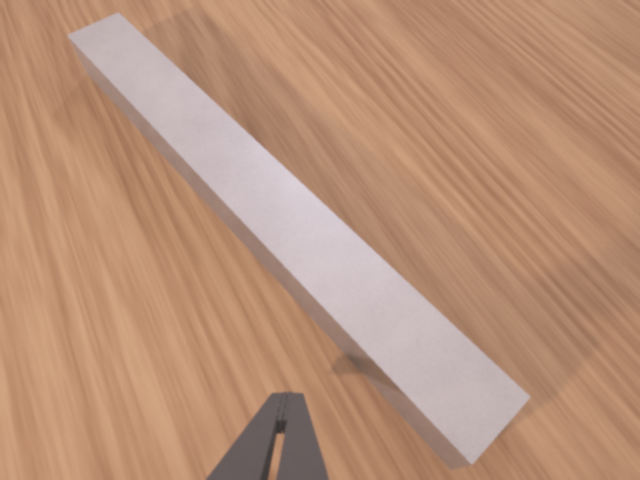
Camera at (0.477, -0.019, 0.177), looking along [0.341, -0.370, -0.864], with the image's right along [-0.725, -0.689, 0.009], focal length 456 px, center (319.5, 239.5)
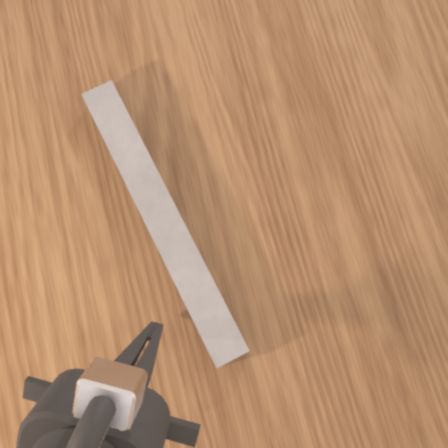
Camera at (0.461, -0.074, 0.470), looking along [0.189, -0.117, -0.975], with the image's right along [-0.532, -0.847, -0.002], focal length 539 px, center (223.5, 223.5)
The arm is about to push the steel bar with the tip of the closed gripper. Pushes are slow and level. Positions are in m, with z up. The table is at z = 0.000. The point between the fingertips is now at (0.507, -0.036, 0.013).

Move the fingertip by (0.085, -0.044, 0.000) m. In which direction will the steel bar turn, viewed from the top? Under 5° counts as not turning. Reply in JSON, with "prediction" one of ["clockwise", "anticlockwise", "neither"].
{"prediction": "neither"}
